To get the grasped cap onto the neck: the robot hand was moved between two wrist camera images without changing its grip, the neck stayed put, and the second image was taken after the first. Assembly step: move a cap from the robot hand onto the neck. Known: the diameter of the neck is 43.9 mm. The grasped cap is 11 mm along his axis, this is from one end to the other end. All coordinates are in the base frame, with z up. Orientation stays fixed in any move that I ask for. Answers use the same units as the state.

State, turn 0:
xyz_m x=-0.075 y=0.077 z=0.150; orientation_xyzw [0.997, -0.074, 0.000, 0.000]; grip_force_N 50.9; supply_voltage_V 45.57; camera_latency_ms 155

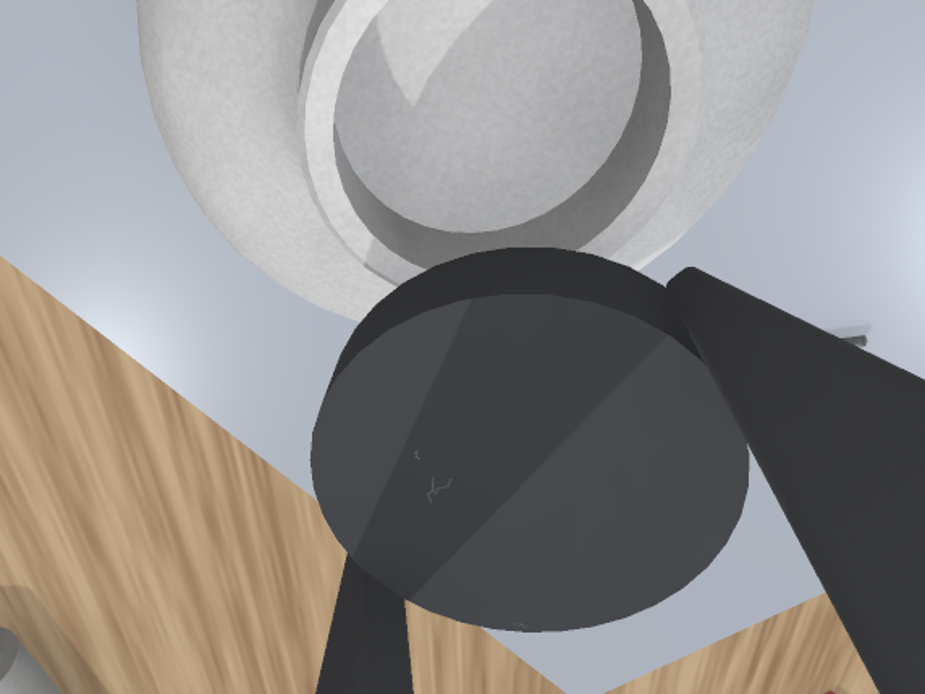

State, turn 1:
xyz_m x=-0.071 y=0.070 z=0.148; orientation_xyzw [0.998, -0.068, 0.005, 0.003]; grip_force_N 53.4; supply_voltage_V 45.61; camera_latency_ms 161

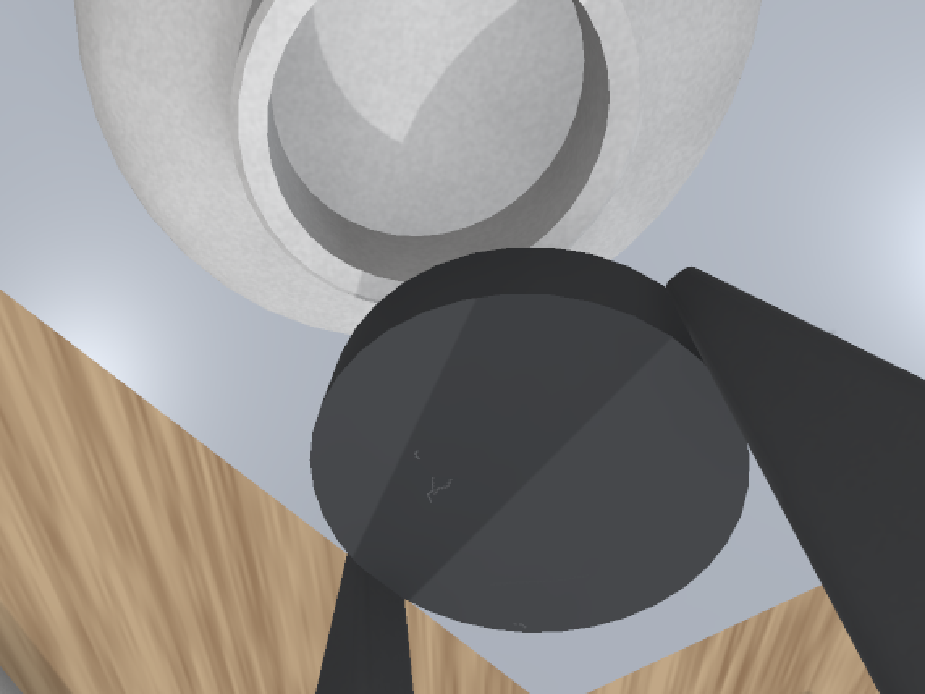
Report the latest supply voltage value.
45.61 V
